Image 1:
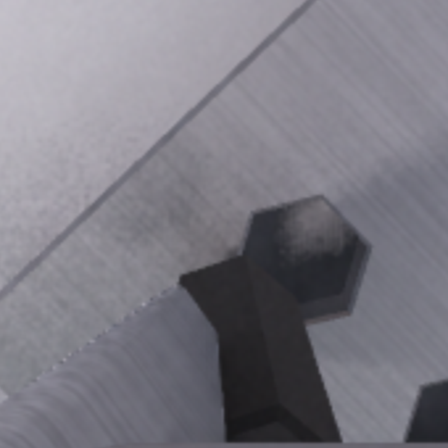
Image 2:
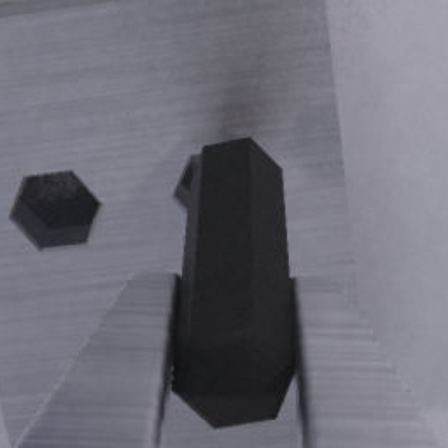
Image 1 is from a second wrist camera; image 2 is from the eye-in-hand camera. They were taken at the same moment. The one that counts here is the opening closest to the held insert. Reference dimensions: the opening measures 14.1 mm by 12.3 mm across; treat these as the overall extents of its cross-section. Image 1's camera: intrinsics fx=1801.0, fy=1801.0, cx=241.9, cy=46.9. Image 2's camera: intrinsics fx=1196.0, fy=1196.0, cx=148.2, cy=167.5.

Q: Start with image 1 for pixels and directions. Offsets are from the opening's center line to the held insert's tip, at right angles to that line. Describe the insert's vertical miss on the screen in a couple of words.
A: Too far down
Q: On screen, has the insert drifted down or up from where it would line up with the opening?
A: Down
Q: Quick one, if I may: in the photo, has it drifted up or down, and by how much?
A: Down, 3 mm
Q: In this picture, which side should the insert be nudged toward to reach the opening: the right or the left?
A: It should be nudged toward the right.
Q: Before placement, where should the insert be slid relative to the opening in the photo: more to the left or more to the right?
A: It should be slid more to the right.
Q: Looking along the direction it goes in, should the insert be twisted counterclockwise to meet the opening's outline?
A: No.
